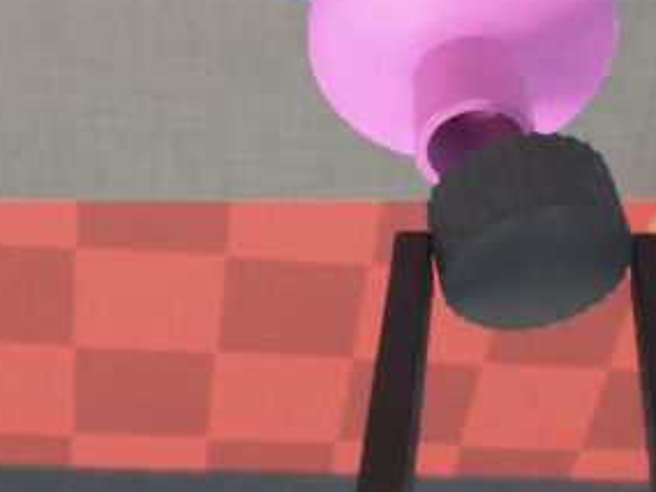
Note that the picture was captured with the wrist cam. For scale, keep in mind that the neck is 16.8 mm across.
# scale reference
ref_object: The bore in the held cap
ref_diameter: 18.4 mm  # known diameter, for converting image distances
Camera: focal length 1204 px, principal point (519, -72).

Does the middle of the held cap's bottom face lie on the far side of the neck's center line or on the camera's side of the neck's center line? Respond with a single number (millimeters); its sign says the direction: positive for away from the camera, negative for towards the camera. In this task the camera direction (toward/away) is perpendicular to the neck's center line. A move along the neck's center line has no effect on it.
-1.2

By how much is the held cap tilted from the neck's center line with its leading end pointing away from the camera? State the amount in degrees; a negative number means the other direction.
-7

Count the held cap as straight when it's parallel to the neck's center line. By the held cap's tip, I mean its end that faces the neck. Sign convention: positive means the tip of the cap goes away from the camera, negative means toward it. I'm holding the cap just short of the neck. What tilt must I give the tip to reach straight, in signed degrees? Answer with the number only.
7

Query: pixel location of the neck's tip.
(477, 149)

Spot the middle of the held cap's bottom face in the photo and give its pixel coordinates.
(519, 197)

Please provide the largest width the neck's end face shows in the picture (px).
124 px

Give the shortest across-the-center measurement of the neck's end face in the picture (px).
92 px

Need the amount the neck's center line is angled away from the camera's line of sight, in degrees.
42°

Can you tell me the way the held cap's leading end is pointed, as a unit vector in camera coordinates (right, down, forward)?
[-0.22, -0.61, 0.76]

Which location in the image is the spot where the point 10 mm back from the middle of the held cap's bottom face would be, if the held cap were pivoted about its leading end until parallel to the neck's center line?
(527, 257)

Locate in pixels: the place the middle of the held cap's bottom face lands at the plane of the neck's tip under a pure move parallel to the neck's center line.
(510, 138)
